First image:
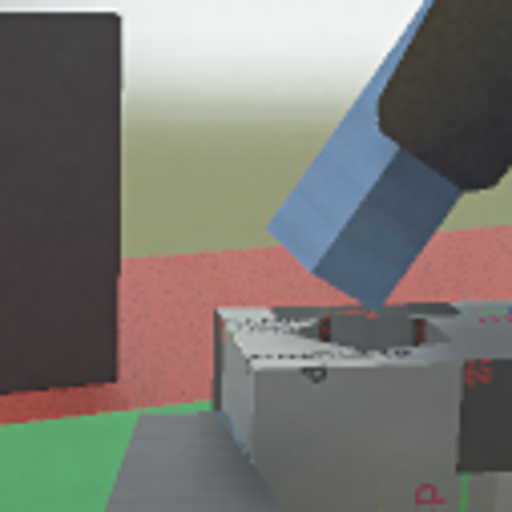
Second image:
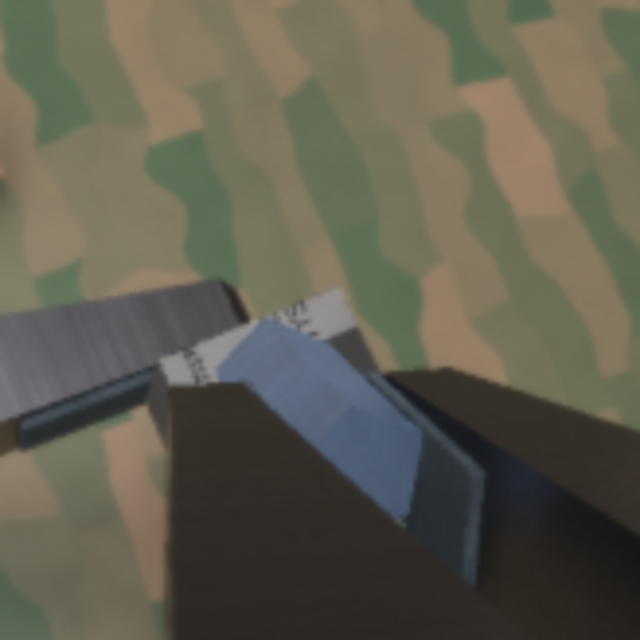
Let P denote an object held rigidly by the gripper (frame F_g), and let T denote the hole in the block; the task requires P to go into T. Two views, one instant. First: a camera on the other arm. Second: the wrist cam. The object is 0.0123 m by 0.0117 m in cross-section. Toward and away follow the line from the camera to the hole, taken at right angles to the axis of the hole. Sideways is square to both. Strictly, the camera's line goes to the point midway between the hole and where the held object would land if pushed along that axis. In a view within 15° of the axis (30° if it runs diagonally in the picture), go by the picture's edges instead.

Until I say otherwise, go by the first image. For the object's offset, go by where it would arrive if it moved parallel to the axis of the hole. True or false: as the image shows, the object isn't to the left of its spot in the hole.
False

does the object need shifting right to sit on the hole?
yes

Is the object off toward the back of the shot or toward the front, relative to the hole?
Toward the front

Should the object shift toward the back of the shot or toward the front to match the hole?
Toward the back

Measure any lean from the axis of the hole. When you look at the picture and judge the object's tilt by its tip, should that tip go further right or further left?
The tip should go further right.

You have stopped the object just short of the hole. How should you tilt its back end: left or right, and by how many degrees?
Left, 33.9°
